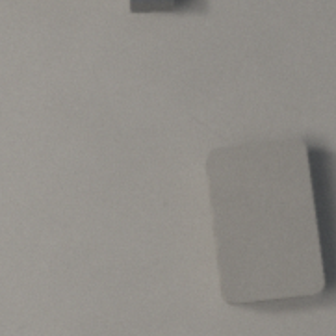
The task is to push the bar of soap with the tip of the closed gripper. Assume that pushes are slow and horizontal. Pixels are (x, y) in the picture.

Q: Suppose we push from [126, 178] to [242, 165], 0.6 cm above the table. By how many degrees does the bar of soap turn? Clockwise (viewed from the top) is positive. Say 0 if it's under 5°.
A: 36
